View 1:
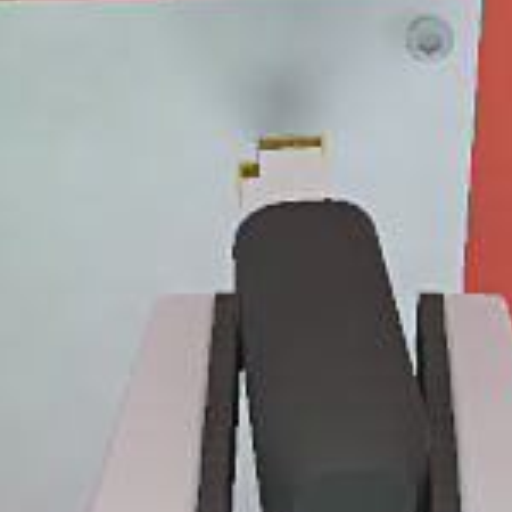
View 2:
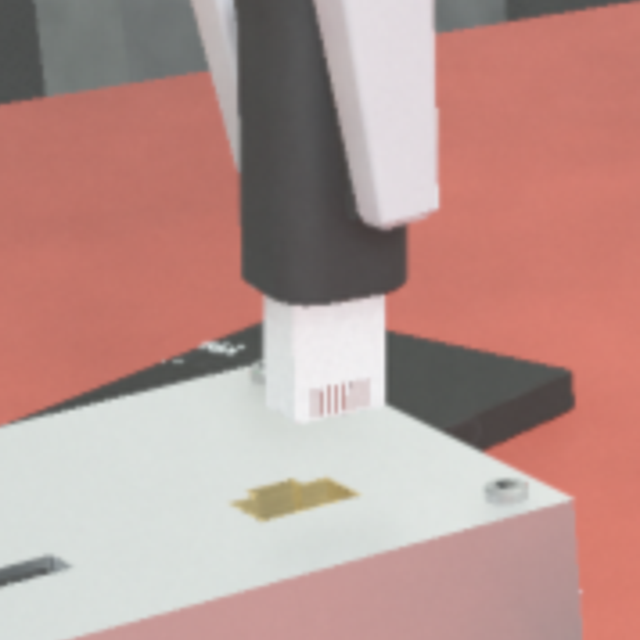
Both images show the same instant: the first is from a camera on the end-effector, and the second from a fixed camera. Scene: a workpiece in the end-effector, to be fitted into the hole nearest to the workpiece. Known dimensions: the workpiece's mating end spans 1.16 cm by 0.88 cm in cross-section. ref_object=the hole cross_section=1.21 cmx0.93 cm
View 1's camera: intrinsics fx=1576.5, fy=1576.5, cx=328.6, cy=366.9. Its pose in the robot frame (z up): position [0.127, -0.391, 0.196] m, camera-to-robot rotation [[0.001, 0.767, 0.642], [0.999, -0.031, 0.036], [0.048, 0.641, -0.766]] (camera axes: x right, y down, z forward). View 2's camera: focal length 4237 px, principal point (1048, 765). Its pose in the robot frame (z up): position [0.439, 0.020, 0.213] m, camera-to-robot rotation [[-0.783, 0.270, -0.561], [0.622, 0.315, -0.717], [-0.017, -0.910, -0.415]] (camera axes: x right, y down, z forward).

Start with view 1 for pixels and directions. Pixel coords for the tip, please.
(290, 194)
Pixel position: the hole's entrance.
(291, 183)
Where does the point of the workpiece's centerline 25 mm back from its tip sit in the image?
(316, 326)
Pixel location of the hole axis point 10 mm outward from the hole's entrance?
(293, 232)
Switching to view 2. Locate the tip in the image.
(325, 407)
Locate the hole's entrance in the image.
(295, 499)
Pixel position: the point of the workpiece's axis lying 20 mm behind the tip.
(324, 239)
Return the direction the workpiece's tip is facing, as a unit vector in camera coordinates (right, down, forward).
[-0.07, 0.90, 0.43]
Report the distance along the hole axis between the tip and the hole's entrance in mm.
10 mm
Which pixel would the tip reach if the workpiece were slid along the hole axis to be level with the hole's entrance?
(332, 488)
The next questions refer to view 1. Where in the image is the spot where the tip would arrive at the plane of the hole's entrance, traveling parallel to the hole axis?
(288, 146)
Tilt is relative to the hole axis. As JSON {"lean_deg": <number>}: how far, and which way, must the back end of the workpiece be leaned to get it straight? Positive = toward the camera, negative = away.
{"lean_deg": -3}
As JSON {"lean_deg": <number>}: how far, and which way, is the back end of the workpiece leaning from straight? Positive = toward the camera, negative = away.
{"lean_deg": 3}
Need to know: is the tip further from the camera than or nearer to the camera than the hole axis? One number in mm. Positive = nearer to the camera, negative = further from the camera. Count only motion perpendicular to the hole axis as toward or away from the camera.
5
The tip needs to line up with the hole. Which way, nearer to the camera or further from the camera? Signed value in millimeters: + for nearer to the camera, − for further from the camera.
-5
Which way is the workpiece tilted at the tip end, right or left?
Left
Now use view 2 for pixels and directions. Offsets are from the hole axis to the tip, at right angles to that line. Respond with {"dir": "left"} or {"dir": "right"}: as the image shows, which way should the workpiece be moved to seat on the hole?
{"dir": "left"}
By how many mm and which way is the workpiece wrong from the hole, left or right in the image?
4 mm right
